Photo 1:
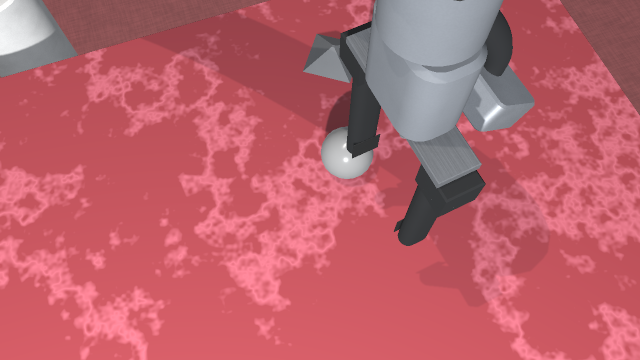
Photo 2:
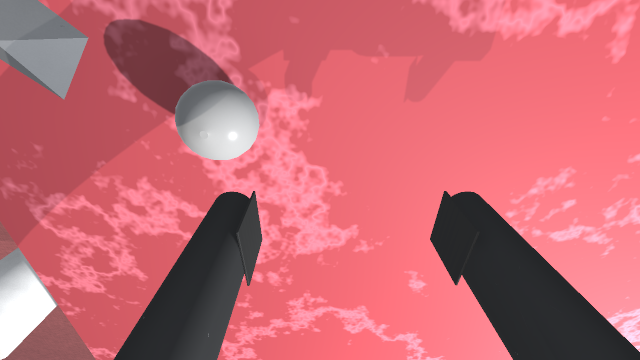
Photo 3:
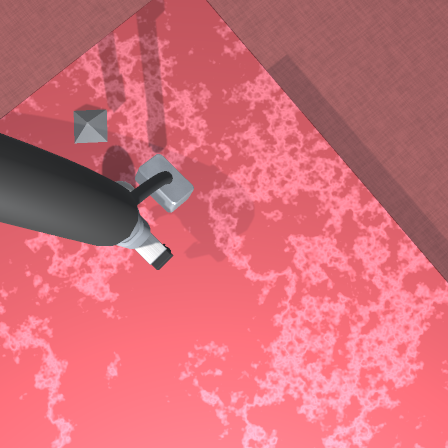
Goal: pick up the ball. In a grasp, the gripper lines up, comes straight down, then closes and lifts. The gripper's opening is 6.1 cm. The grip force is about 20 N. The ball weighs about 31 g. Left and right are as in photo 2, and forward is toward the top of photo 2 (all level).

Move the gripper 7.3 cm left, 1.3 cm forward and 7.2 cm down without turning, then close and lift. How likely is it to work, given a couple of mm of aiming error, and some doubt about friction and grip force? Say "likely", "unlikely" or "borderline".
borderline
